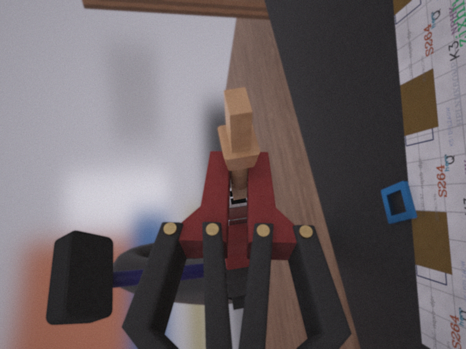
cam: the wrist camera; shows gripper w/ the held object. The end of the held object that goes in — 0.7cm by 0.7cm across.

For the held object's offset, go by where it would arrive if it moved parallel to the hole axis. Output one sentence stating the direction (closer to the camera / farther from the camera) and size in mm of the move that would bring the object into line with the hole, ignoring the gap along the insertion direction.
Move it 4 mm farther from the camera.
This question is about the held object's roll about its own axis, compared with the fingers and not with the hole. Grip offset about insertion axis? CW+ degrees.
-12°
